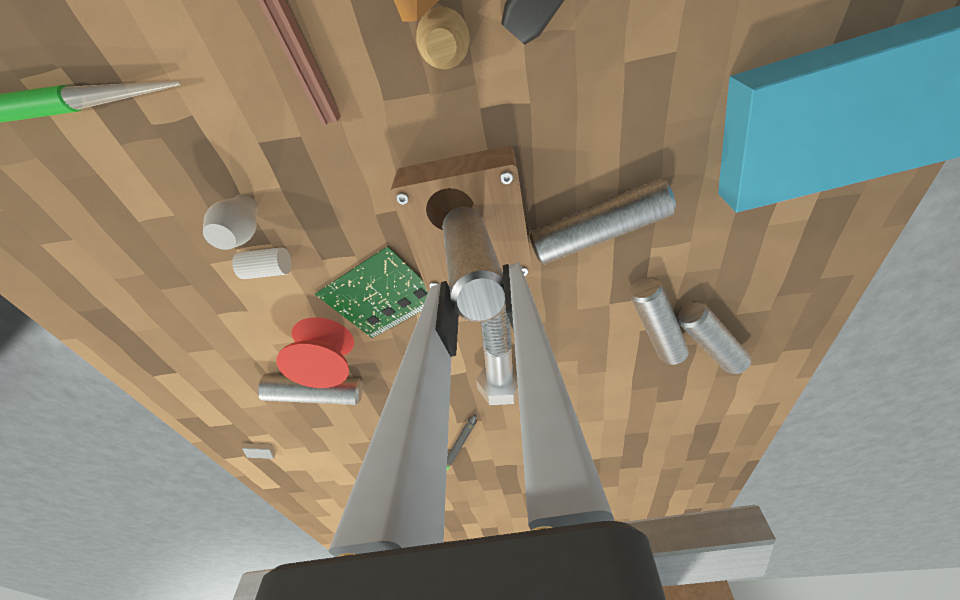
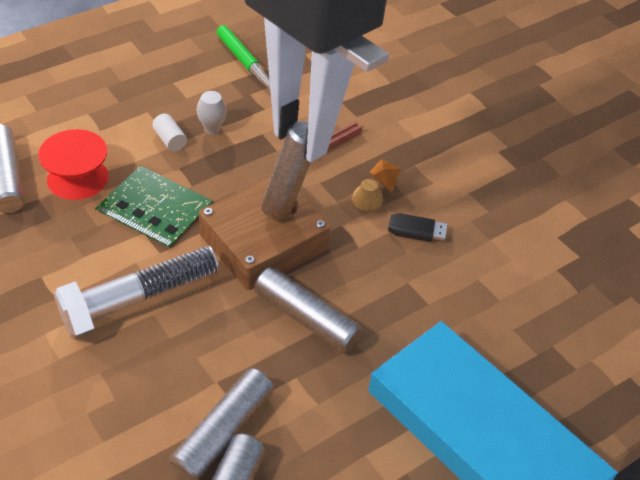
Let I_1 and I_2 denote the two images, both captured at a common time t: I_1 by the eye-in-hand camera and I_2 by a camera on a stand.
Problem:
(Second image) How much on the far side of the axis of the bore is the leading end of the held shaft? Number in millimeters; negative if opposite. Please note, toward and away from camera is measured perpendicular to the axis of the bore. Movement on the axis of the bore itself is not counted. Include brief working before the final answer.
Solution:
The second image: tip at [275, 210], bore at [280, 205]
The first image: tip at [463, 225], bore at [450, 210]
Let g be the gap along the axis, d the offset away from the second image's camera, and s the offset to the right in the second image
s ≈ -3.5 mm
In the second image it looks -3.8 mm out along the axis: 0.69 g + 0.72 d = -3.8
In the first image it looks 6.7 mm across the axis (right is positive): -0.95 d + 0.31 s = 6.7
Solving: g = 3.0 mm, d = -8.2 mm
=> -8.2

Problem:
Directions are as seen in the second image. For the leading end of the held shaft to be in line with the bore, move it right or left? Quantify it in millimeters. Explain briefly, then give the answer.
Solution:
Tip at [275, 210], bore at [280, 205]
Gap along the axis ≈ 3.1 mm
Pushed straight in, it lands at [275, 213]
Its miss has a component of 5.1 px left
Scale that way ≈ 1.47 px/mm
Offset = 5.1 / 1.47 = 3.5 mm
=> Right, 3.5 mm

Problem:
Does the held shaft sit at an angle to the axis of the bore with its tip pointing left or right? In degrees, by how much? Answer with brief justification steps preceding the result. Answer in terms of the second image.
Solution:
Tip at [275, 210]
50 mm back along its center line: [295, 159]
If it were straight, that would be at [276, 156]
The difference has a component of 18.2 px right
At about 1.57 px/mm, that's 18.2 / 1.57 = 11.6 mm
Its tail end leans asin(11.6 / 50) = 13° that way, so its tip points left
=> Left, 13°

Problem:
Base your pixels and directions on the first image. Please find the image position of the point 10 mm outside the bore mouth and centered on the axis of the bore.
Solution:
[449, 221]

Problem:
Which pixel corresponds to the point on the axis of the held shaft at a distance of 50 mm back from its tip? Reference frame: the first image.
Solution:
[473, 268]

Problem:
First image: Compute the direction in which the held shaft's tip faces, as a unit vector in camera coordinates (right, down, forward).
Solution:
[-0.12, -0.50, 0.86]

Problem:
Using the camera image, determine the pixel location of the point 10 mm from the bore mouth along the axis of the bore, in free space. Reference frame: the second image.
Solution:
[281, 194]

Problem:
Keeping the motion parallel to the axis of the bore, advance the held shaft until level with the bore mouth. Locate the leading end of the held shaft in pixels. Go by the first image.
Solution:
[463, 222]

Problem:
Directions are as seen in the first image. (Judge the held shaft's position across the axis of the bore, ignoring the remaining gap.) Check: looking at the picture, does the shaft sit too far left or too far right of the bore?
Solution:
Too far right

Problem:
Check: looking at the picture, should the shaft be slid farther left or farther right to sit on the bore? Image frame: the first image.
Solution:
Farther left

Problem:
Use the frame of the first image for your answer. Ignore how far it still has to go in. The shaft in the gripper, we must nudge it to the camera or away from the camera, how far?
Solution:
To the camera, 6.1 mm.

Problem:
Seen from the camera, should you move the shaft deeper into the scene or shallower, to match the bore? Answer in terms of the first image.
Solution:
Shallower
